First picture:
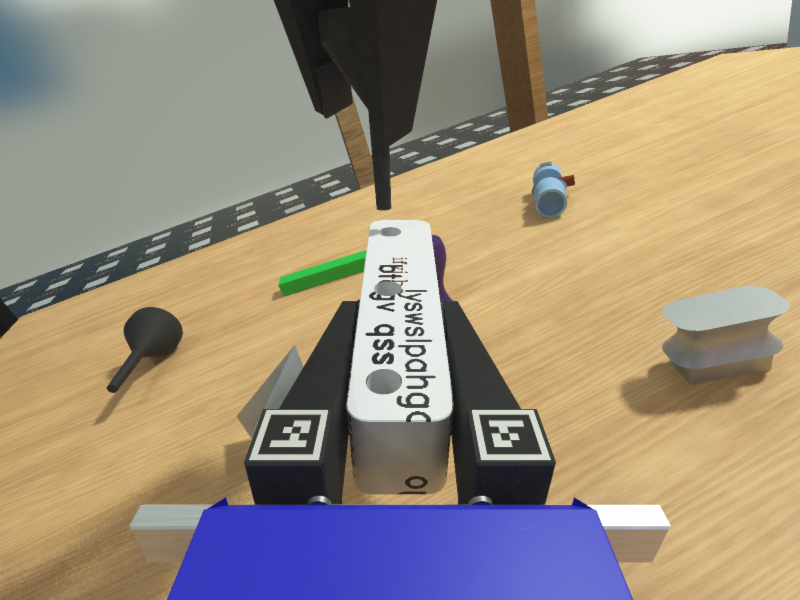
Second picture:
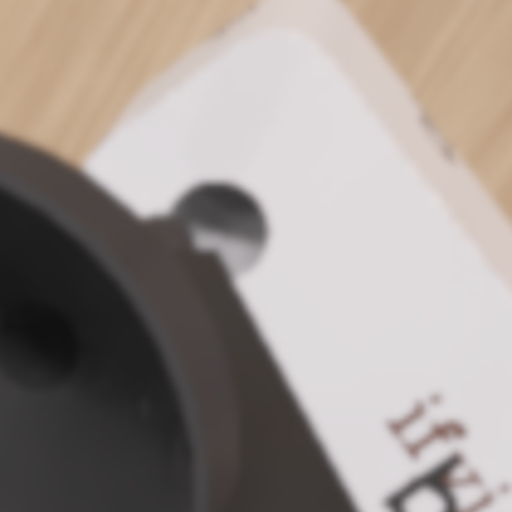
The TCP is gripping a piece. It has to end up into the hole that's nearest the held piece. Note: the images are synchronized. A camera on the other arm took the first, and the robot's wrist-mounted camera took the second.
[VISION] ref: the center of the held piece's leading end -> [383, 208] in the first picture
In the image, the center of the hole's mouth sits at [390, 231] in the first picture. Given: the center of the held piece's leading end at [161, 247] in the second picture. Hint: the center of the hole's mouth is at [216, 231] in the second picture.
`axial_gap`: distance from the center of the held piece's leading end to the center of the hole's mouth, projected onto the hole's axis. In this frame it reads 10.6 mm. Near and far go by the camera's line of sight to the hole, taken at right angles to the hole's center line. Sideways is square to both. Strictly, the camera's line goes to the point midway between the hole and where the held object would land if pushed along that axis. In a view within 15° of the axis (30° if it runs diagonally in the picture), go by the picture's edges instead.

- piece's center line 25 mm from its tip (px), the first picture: [380, 154]
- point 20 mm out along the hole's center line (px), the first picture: [389, 191]
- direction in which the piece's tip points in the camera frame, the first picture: [0.04, 0.89, 0.45]
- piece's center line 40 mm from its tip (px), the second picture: [47, 337]
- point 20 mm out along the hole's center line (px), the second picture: [194, 283]
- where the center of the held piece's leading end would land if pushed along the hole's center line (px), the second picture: [174, 222]
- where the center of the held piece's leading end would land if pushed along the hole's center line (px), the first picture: [384, 228]
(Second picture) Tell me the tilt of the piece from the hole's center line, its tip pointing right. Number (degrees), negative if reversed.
7
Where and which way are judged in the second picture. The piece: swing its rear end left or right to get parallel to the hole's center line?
right
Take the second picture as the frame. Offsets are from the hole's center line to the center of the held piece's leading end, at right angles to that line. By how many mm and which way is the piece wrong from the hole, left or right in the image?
4.2 mm left
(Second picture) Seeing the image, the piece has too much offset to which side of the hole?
The left
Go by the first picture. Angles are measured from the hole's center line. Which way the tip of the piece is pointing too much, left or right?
It points too much to the right.
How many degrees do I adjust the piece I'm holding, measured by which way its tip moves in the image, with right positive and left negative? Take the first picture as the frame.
-2°
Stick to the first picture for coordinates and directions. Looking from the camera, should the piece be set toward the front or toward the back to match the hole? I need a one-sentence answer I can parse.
It should be set toward the front.
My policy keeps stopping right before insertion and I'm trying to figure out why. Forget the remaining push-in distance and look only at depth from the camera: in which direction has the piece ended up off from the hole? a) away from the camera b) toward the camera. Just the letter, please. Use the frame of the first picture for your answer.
a
